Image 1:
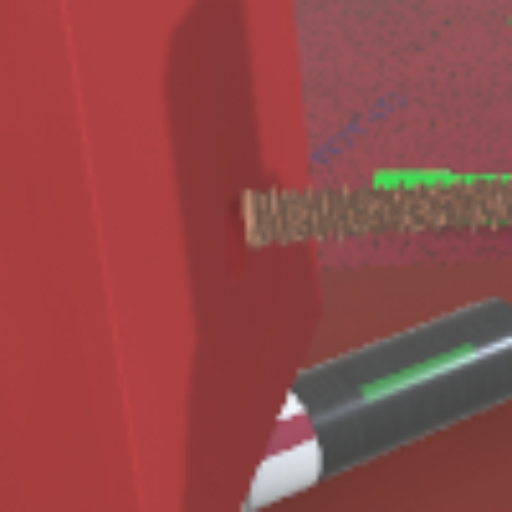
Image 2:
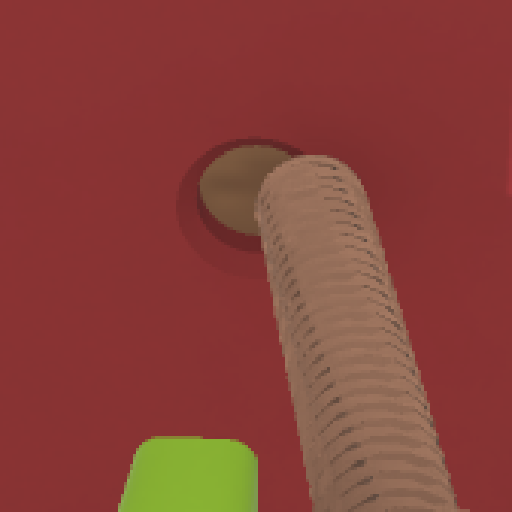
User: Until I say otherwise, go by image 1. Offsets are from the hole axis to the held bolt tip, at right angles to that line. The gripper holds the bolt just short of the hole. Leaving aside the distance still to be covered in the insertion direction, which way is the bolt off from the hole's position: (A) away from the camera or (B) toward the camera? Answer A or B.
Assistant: A

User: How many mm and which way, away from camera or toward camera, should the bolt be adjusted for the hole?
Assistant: 3.0 mm toward the camera.

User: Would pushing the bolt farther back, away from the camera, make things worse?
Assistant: Yes

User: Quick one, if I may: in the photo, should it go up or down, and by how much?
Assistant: Down, 2.7 mm

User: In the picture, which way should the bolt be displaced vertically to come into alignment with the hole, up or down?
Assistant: Down

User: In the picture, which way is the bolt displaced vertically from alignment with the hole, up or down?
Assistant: Up

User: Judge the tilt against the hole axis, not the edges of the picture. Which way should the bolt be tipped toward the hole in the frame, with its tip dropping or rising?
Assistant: rising

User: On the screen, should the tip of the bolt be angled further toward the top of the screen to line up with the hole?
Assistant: Yes

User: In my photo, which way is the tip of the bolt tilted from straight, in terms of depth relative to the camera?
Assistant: Toward the camera

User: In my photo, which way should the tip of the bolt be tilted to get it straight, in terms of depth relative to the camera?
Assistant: Away from the camera
